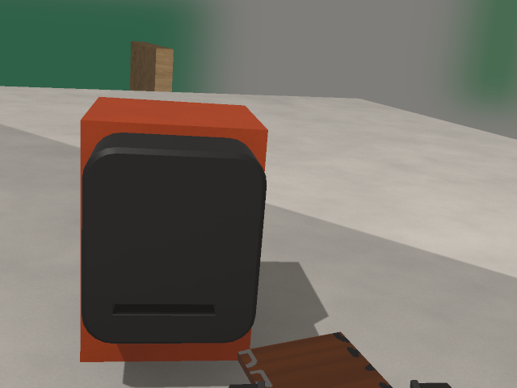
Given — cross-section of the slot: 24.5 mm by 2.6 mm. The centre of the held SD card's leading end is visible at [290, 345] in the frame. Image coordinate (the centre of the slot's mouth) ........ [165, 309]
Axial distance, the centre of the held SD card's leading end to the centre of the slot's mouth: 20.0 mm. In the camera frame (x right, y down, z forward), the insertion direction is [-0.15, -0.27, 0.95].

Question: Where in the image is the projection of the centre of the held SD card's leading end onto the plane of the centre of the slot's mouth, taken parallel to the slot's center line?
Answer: [274, 304]

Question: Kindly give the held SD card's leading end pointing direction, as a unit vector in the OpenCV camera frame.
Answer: [-0.33, -0.28, 0.90]

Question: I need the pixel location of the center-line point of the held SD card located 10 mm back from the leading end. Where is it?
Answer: [308, 369]

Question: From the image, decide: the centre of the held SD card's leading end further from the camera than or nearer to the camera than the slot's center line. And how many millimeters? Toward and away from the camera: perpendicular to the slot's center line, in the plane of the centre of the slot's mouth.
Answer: 5 mm further

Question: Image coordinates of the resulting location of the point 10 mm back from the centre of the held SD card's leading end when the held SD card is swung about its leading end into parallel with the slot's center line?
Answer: [300, 370]

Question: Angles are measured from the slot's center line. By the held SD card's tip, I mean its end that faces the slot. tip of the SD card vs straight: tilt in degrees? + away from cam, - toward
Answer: -3°

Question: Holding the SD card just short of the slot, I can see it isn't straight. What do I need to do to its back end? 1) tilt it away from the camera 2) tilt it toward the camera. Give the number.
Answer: 2

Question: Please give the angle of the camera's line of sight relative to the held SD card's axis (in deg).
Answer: 37

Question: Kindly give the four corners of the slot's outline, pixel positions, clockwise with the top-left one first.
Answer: [113, 304], [216, 304], [215, 314], [112, 314]

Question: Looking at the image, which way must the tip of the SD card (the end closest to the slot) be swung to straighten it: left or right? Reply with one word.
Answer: right

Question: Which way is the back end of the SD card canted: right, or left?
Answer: It's canted right.
